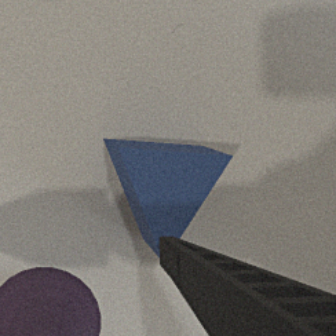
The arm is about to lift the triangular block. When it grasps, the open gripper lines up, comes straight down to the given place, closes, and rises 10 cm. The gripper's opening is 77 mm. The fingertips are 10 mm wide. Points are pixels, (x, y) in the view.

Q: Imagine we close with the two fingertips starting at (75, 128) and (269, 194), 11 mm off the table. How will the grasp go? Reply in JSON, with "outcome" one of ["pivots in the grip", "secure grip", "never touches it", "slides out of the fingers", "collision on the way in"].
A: {"outcome": "secure grip"}
